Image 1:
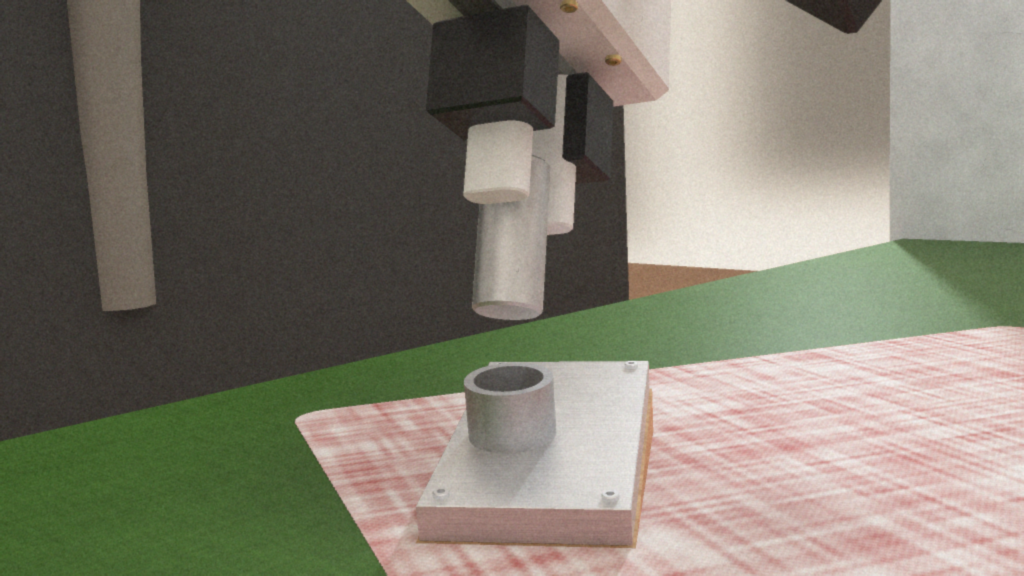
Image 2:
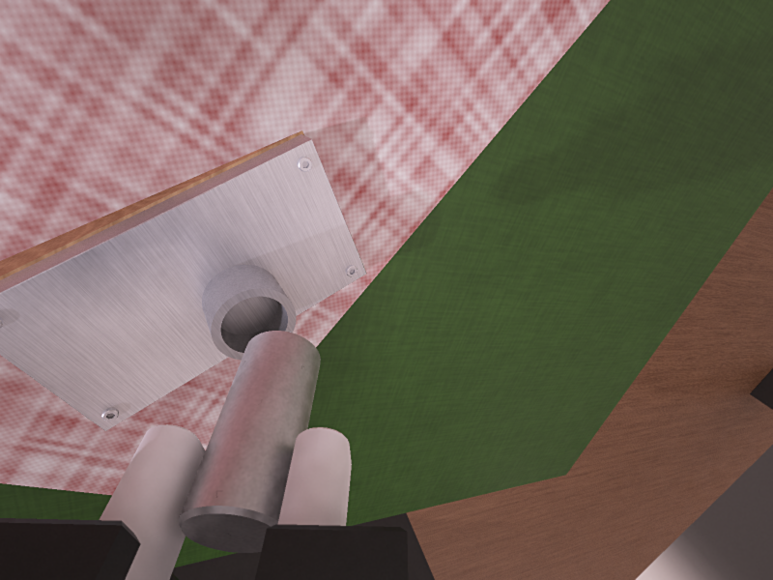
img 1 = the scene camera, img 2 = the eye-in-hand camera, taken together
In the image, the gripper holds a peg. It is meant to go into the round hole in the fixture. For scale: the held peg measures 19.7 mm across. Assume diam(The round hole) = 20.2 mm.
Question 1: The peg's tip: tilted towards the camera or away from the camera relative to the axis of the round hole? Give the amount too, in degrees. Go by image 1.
towards, 31°
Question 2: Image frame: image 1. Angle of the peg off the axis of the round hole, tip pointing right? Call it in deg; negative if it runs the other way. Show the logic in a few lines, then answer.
Tip at [507, 312]
30 mm back along its center line: [513, 210]
If it were straight, that would be at [499, 206]
The difference has a component of 14.4 px right
At about 3.61 px/mm, that's 14.4 / 3.61 = 4.0 mm
Its tail end leans asin(4.0 / 30) = 8° that way, so its tip points left
Answer: -8
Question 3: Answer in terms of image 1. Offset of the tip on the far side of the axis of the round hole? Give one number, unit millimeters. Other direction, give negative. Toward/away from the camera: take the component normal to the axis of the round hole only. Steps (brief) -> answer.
Image 1: tip at [507, 312], round hole at [508, 378]
Image 2: tip at [284, 354], round hole at [255, 325]
Let g be the gap along the axis, d the offset away from image 1's camera, and s the offset to the right in image 1
s ≈ 1.0 mm
In image 1 it looks 18.2 mm out along the axis: 0.93 g + 0.36 d = 18.2
In image 2 it looks 3.3 mm across the axis (right is positive): -0.95 d - 0.31 s = 3.3
Solving: g = 21.0 mm, d = -3.8 mm
Answer: -3.8
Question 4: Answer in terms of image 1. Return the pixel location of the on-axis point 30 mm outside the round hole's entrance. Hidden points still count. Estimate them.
[501, 277]
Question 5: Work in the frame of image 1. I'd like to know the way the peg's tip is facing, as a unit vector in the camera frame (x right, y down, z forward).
[-0.06, 0.97, -0.25]
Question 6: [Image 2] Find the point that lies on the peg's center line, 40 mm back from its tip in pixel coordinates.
[238, 511]
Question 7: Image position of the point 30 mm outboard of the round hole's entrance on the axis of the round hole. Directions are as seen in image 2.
[285, 386]
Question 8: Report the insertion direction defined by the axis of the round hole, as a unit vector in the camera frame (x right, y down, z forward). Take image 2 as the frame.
[-0.49, -0.45, 0.75]
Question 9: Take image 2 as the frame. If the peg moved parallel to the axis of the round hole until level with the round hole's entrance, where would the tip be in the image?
[263, 315]
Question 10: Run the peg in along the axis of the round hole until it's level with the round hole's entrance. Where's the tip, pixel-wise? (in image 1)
[512, 382]
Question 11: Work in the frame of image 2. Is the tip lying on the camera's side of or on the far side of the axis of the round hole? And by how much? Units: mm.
camera's side, 2.0 mm
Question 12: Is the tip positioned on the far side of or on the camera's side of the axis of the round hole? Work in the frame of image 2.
camera's side
